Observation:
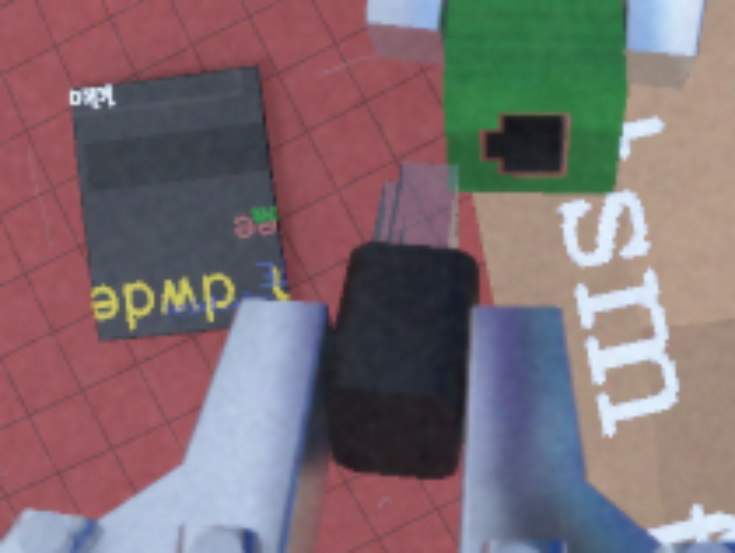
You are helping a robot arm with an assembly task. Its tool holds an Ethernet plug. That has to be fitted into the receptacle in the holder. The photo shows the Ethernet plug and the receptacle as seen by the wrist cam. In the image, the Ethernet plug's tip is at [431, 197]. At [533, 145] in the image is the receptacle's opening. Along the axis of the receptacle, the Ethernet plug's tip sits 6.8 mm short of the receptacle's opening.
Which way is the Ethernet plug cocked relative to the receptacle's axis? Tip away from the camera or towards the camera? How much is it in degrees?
away, 14°
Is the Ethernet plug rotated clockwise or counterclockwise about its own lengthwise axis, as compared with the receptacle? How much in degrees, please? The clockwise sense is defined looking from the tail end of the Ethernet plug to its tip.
clockwise, 1°
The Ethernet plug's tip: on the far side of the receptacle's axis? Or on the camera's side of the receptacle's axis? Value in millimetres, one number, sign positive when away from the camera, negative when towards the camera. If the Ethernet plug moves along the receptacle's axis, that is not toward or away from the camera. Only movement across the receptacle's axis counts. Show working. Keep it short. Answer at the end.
Tip at [431, 197], receptacle at [533, 145]
Gap along the axis ≈ 6.8 mm
Pushed straight in, it lands at [434, 150]
Its miss has a component of 7.8 px away from the camera
Scale that way ≈ 4.63 px/mm
Offset = 7.8 / 4.63 = 1.7 mm
=> 1.7
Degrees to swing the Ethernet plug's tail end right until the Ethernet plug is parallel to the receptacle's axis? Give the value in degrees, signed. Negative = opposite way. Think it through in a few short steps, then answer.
Tip at [431, 197]
30 mm back along its center line: [397, 401]
If it were straight, that would be at [418, 435]
The difference has a component of 18.2 px left
At about 9.74 px/mm, that's 18.2 / 9.74 = 1.9 mm
Its tail end leans asin(1.9 / 30) = 4° that way, so its tip points right
=> 4
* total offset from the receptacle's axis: 12.1 mm
